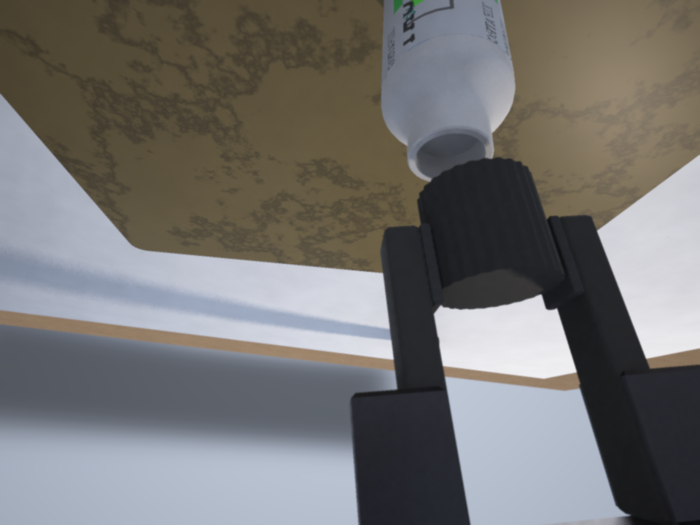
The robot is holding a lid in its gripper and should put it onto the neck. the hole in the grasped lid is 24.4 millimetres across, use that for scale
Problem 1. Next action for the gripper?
Swing the lid's tail end 6.8 deg to the left and 4.4 deg toward the viewer, pivoting on its leading end. Shift the lid 5.1 mm to the left. Then slide it straight on.
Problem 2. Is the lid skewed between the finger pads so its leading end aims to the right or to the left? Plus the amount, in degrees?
0.0 deg
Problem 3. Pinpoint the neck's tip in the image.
(449, 158)
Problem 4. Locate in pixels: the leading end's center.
(472, 193)
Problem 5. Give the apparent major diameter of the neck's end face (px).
84 px
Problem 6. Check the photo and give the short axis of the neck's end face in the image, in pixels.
54 px
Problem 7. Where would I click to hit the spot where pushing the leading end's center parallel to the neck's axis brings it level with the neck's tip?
(468, 156)
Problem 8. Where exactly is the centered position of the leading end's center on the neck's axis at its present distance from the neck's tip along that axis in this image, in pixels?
(452, 195)
